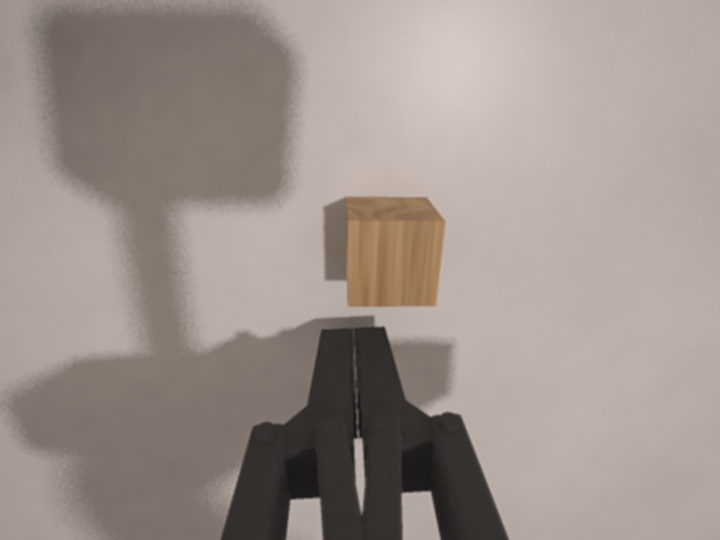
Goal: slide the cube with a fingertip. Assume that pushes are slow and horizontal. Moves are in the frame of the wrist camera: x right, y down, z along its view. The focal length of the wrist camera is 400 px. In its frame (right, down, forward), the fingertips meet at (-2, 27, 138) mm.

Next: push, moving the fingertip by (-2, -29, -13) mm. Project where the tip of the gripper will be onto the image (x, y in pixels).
(347, 264)

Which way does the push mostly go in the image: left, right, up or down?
up

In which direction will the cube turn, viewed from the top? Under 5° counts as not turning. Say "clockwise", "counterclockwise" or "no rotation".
clockwise
